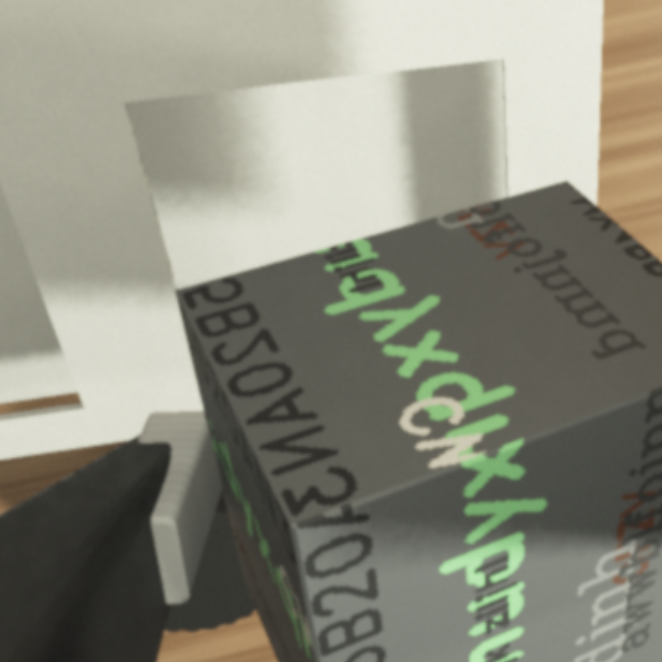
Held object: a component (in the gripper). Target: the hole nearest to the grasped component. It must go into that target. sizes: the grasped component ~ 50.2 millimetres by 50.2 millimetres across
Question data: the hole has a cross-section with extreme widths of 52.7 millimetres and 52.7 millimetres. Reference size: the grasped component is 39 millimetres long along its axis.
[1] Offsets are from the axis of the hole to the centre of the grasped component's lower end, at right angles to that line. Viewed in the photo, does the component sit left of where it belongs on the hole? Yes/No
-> No
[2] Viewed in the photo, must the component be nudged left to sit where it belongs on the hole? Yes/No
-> Yes
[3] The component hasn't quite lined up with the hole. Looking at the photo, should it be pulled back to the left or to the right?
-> It should be pulled back to the left.
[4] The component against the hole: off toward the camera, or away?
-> away
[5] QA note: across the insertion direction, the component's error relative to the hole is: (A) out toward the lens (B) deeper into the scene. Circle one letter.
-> B
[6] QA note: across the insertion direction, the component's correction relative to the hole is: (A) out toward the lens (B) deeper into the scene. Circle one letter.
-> A
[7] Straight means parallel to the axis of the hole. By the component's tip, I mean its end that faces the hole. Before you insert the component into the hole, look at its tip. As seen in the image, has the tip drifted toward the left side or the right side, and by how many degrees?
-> The left side, 17 degrees
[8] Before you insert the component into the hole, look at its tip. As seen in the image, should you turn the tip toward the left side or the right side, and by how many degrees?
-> The right side, 17 degrees
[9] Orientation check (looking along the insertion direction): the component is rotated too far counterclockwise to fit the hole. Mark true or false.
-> False
